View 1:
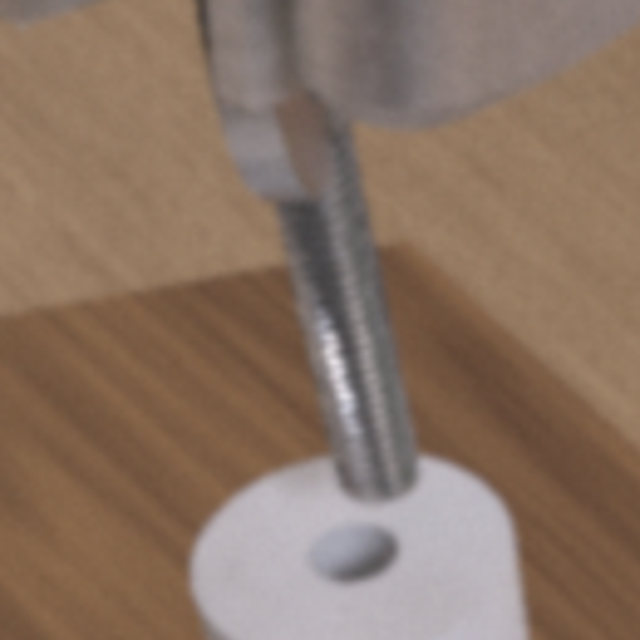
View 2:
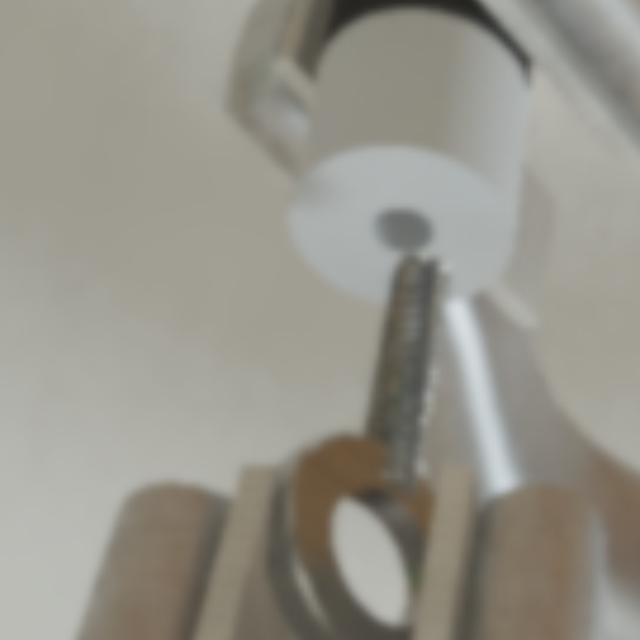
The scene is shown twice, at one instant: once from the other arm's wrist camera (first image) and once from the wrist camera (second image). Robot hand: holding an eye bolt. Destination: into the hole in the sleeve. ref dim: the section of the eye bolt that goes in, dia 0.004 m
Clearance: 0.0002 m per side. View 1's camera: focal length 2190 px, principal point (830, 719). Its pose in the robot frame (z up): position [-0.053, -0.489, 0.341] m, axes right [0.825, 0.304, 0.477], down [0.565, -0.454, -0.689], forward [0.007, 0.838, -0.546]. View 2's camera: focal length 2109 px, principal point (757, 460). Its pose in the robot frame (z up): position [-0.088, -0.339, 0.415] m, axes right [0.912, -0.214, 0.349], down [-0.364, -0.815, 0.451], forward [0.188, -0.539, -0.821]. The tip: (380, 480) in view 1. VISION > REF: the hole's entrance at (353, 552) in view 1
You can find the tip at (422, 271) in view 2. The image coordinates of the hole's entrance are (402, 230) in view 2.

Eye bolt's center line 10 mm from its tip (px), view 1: (342, 305)
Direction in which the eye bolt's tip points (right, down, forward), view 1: [0.02, 0.71, 0.71]
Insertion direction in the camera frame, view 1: [0.00, 0.70, 0.72]
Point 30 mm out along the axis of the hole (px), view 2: (351, 568)
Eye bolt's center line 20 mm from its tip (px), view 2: (382, 497)
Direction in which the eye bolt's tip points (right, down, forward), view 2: [0.03, -0.77, 0.64]
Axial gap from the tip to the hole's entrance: 4.9 mm
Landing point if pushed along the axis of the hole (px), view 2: (429, 222)
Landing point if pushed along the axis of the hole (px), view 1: (394, 557)
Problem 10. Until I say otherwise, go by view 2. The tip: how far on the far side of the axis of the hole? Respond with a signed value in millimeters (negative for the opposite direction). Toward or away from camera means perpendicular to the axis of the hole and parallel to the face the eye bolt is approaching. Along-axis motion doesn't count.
-1.2
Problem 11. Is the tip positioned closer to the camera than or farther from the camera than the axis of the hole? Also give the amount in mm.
1.2 mm closer
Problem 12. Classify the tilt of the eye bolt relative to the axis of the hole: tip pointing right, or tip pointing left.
Right
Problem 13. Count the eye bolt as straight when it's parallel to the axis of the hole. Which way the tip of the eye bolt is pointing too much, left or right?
It points too much to the right.
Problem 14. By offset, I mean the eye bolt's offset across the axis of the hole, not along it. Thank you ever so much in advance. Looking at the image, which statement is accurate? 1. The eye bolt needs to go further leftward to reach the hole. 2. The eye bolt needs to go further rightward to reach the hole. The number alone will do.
1
